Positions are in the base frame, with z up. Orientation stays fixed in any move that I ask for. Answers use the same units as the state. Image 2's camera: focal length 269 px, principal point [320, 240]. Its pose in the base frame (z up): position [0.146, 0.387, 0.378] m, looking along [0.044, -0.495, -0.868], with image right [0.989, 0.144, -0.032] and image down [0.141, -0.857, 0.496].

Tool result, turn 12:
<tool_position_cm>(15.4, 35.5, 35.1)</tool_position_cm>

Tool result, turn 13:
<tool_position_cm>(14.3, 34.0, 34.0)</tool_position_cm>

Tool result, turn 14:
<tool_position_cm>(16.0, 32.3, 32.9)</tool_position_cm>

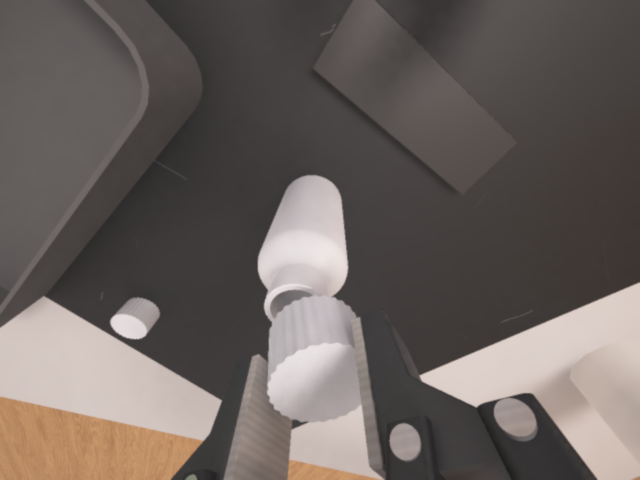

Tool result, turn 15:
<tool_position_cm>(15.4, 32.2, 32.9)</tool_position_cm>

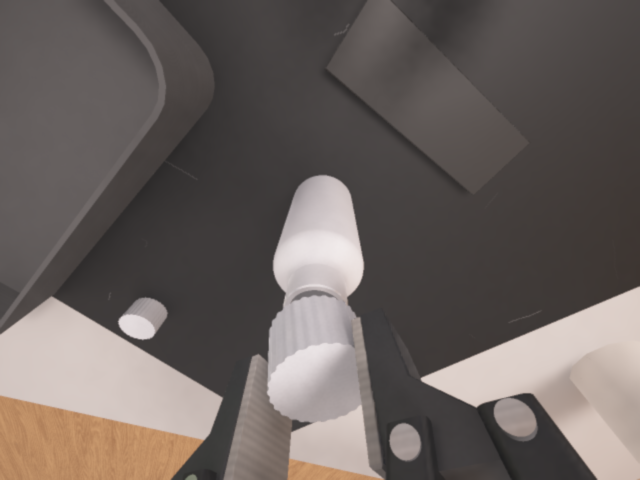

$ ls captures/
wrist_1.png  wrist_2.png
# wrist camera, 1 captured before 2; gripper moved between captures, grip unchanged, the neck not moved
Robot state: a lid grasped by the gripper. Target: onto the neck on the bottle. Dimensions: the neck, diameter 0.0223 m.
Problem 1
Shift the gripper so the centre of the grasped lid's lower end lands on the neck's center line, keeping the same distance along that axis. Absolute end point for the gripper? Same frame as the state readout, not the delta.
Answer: (15.4, 32.2, 32.9)
